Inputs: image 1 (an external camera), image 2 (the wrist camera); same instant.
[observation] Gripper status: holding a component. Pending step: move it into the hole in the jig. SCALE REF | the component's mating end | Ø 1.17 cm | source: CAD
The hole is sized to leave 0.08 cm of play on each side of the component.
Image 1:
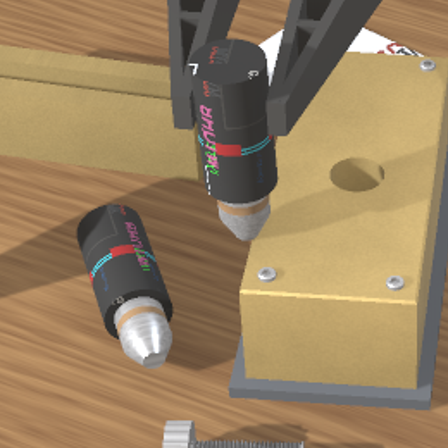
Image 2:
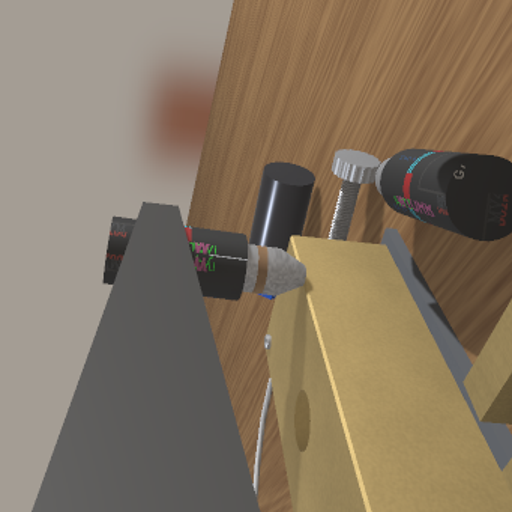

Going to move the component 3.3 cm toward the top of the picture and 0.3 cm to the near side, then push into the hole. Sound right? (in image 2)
Not yet. That move goes the wrong way. Shift the component 3.3 cm toward the bottom of the picture and 0.3 cm to the near side. Then guide it straight in.
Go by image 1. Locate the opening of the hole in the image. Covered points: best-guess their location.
(357, 174)
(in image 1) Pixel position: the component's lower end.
(247, 233)
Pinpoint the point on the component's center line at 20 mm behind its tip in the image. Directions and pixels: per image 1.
(239, 166)
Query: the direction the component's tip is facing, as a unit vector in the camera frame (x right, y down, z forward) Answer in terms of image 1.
[-0.02, 0.74, 0.67]
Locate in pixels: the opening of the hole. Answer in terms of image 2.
(302, 420)
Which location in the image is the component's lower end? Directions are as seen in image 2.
(303, 275)
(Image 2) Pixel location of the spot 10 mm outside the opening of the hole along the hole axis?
(259, 416)
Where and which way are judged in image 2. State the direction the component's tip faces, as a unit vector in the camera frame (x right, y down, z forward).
[0.99, 0.14, 0.06]
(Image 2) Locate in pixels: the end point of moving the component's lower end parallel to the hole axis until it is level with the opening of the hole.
(304, 275)
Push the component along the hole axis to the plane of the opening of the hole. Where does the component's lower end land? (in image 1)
(247, 233)
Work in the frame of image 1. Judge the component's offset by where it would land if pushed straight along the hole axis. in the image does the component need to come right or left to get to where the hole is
right
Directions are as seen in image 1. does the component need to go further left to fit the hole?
no
